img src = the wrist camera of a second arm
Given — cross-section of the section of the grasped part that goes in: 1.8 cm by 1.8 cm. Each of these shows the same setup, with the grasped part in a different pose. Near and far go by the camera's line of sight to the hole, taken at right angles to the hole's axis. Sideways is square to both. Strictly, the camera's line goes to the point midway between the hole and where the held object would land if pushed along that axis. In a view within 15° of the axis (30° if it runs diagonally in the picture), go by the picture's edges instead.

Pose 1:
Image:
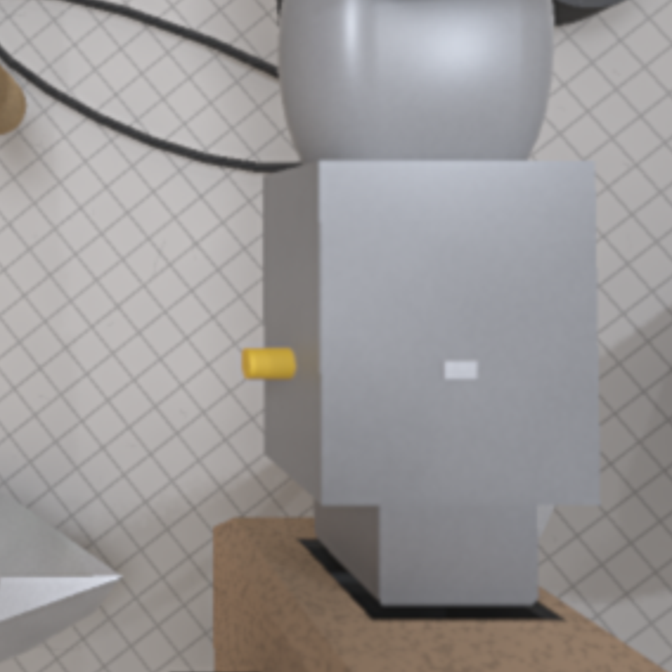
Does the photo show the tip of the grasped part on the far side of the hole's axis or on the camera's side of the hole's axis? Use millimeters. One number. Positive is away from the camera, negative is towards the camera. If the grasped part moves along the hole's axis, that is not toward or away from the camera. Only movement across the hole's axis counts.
+0.3
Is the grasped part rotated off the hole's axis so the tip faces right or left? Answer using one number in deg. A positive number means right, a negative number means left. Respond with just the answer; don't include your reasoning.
0
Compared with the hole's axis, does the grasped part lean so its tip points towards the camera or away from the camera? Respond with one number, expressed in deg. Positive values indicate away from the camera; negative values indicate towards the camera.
0
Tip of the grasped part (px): [415, 568]

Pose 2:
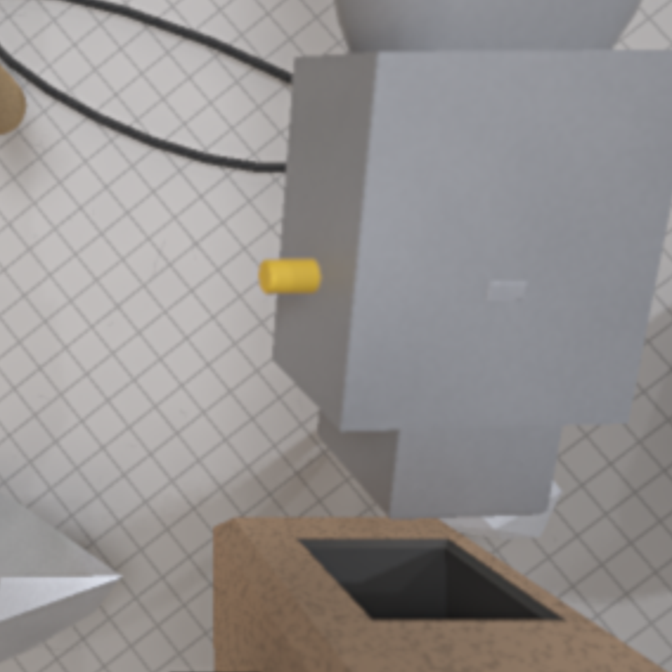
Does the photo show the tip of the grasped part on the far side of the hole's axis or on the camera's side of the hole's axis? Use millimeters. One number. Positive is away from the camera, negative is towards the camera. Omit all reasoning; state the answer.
-1.6
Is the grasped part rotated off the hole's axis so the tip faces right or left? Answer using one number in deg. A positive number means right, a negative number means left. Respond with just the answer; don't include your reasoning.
-6
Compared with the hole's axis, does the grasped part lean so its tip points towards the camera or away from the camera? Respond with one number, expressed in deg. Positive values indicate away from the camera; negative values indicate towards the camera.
+12
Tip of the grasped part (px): [420, 474]

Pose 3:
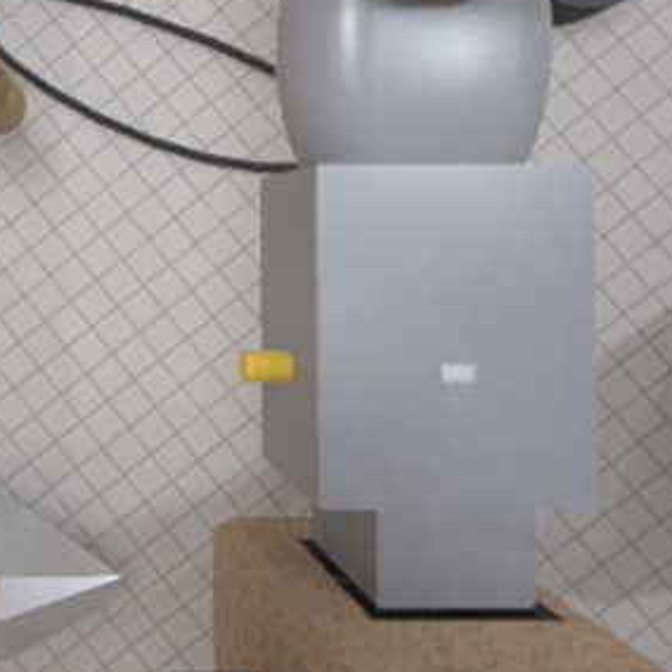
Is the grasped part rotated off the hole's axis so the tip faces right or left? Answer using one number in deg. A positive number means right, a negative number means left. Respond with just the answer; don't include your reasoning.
0
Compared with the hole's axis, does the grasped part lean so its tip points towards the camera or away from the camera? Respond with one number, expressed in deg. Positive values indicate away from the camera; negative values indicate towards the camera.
0
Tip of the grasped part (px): [412, 572]

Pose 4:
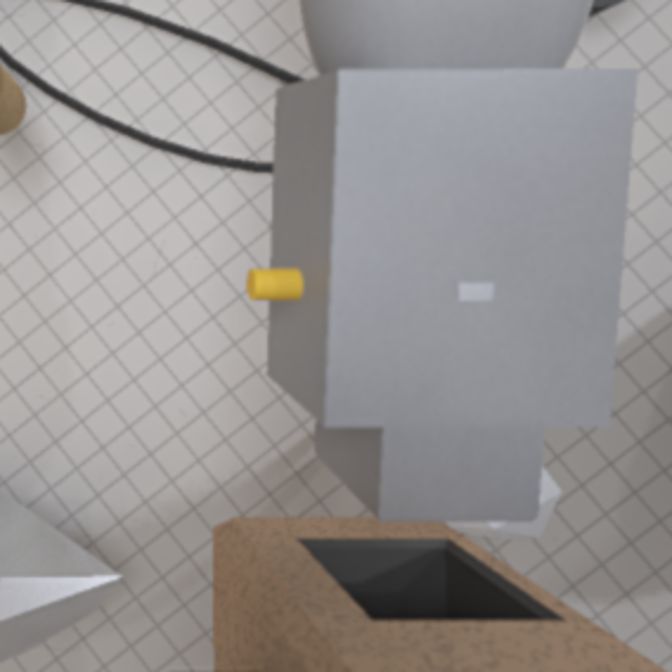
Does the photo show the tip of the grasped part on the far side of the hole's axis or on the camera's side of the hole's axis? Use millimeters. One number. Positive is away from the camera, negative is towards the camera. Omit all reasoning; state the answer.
-0.1
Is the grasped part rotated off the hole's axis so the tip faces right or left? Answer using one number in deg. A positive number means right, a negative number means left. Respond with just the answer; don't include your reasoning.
-3
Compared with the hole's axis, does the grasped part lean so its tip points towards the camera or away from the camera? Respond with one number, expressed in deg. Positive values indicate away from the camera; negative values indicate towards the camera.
+6
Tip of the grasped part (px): [414, 487]

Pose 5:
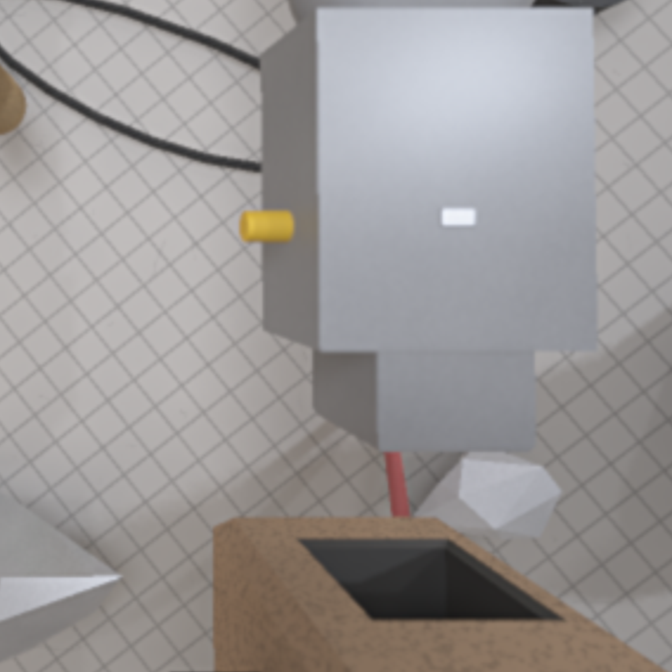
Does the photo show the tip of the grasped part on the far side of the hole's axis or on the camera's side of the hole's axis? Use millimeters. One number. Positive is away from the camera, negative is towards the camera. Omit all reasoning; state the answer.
0.0
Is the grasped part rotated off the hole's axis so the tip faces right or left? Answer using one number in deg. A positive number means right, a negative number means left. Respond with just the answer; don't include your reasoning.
0
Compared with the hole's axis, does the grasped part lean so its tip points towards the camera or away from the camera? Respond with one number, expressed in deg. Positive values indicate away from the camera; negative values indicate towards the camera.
0
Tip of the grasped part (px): [413, 431]

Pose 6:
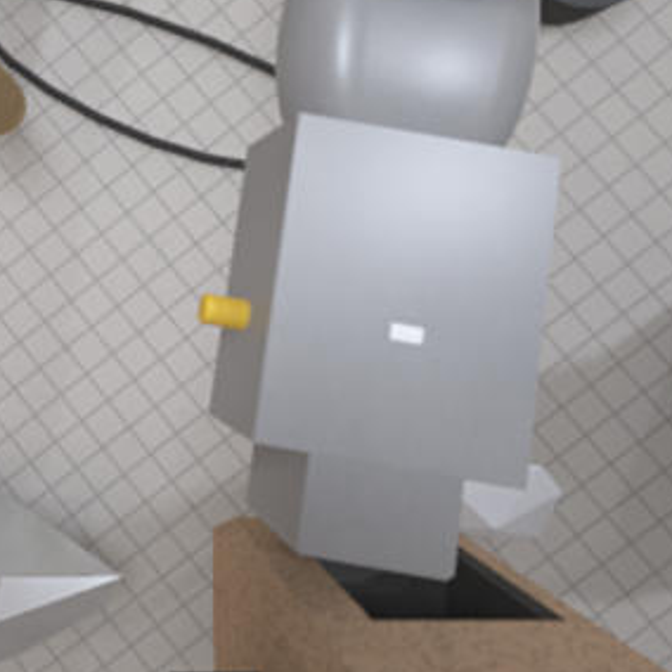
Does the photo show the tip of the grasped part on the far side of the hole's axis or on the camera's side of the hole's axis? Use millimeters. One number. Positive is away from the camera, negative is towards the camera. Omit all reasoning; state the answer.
-4.4
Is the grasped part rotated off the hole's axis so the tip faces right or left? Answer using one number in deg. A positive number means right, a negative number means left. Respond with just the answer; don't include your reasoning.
-7
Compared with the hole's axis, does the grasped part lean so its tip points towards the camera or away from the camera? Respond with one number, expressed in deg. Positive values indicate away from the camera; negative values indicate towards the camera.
-8
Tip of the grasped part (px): [338, 540]

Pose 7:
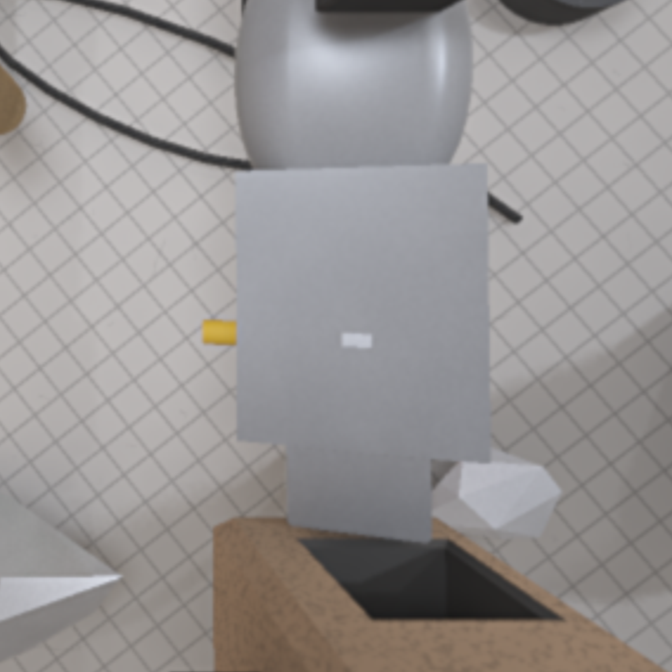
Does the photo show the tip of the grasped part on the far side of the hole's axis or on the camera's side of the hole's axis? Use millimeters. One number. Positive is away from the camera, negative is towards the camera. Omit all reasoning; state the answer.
+14.4
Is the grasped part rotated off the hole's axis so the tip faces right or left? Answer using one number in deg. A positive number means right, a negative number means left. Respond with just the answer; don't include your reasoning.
0
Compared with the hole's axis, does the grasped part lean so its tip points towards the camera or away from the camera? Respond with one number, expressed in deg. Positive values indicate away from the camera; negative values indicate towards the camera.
0
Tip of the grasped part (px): [350, 511]

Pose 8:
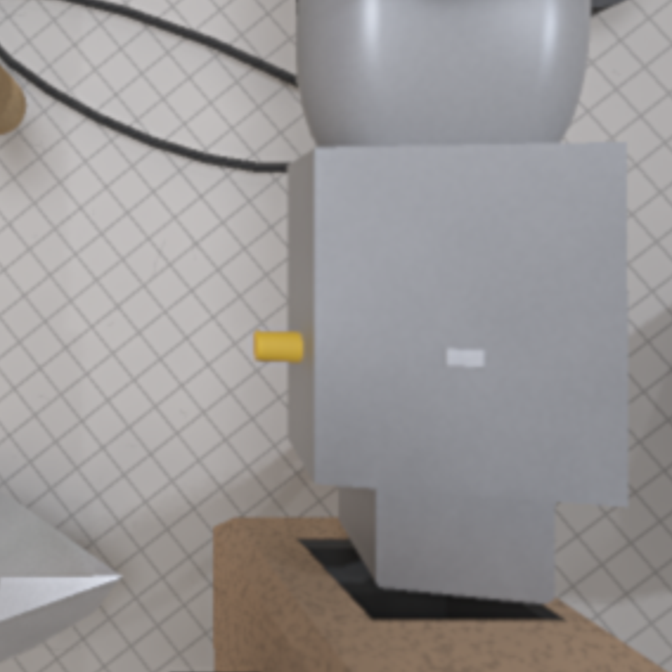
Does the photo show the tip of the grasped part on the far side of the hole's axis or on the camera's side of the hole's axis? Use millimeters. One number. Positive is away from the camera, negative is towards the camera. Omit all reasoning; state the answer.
-0.2
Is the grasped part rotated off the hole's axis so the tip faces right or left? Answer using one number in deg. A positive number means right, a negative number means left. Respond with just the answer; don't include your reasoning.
0
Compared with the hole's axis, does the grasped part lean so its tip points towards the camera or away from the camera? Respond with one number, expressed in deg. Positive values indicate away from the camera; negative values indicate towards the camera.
0
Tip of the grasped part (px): [433, 561]
